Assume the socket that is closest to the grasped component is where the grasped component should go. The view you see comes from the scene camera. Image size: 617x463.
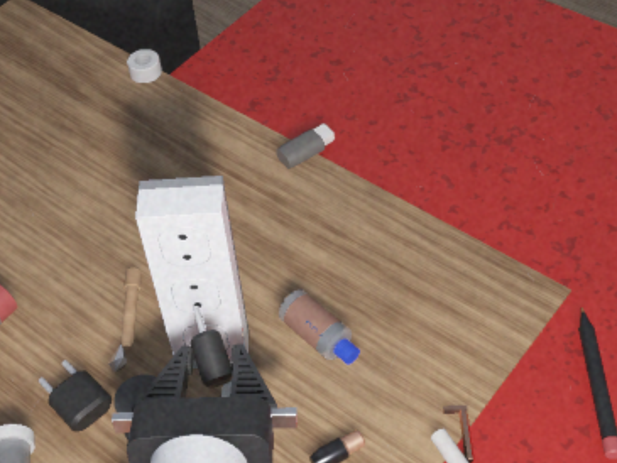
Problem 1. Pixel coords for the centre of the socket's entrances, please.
(195, 296)
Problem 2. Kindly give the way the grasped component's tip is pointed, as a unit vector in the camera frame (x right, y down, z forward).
[-0.33, -0.91, 0.26]
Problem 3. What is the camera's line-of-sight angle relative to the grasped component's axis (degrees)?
81
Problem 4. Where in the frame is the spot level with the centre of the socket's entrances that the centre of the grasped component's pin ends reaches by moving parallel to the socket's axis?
(196, 297)
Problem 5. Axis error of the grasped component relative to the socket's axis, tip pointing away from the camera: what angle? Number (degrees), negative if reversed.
-26
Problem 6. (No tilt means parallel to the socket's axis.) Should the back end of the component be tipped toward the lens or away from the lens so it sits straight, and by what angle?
Toward the lens, 26°
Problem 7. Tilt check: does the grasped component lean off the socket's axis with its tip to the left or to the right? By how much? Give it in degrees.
20° left
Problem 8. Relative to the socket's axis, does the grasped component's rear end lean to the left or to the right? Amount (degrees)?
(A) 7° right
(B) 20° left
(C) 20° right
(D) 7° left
C
